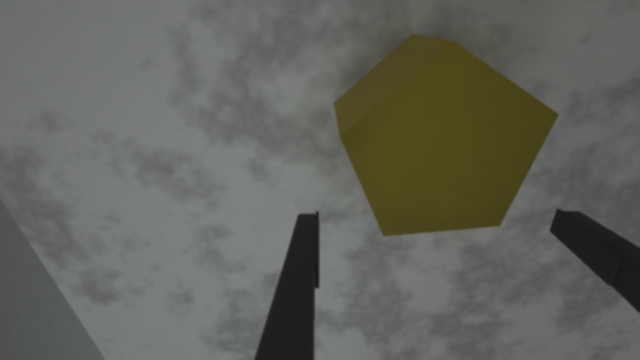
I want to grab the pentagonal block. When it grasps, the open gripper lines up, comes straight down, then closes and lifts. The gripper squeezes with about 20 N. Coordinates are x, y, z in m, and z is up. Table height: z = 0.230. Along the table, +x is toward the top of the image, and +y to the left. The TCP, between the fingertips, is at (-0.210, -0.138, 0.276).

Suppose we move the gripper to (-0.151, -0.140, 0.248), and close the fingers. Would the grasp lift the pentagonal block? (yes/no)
no
